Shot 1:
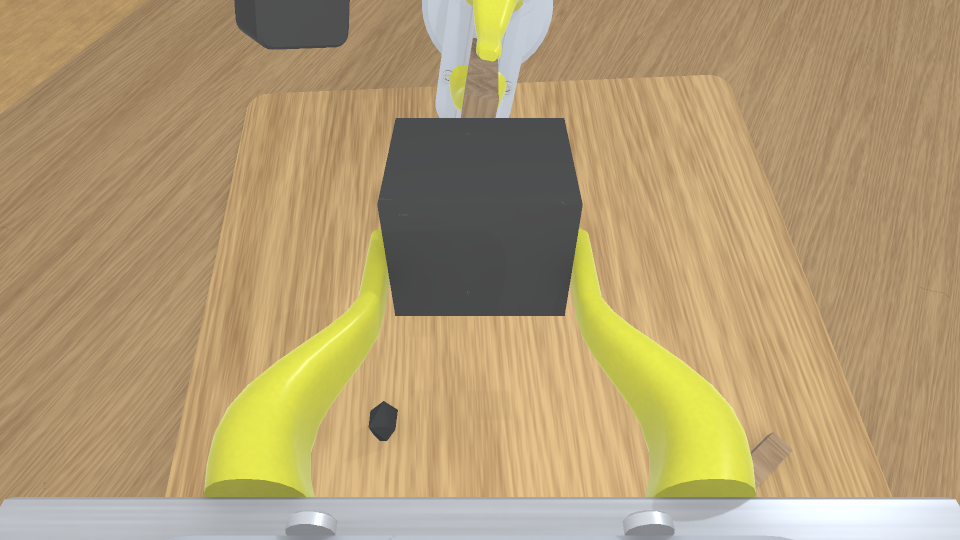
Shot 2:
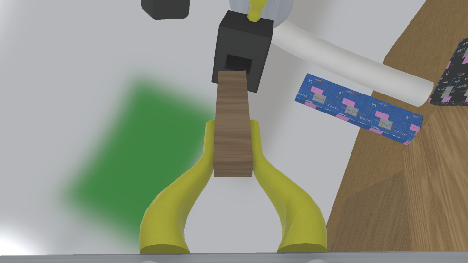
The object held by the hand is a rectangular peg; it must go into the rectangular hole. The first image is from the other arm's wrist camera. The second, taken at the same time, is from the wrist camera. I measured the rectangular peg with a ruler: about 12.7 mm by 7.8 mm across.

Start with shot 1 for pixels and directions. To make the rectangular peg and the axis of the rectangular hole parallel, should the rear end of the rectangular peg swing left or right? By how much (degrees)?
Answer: left, 1°

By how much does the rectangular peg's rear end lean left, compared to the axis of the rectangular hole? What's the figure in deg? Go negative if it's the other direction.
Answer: -1

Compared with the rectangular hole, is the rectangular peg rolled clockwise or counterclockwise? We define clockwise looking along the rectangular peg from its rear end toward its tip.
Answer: counterclockwise

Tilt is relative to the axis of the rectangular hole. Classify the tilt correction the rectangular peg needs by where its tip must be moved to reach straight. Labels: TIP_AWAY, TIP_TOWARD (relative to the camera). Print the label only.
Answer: TIP_AWAY

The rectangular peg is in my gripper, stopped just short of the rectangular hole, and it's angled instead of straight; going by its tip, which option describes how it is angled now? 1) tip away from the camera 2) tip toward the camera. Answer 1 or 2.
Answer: 2

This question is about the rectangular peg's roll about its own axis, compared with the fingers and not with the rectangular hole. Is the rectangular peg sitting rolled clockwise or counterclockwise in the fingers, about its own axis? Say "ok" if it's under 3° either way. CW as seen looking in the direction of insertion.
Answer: ok
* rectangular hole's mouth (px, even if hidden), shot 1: (485, 171)
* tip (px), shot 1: (477, 124)
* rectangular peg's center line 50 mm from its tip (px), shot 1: (481, 66)
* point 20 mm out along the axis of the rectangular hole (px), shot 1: (485, 122)
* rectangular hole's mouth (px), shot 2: (238, 64)
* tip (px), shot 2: (232, 77)
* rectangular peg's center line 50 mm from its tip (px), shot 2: (232, 155)
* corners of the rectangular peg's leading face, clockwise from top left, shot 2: (218, 70), (245, 70), (245, 84), (219, 84)
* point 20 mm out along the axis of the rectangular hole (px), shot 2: (232, 83)
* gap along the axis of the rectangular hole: 18 mm
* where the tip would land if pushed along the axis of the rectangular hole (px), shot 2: (237, 61)
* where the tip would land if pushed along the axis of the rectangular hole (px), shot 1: (476, 168)
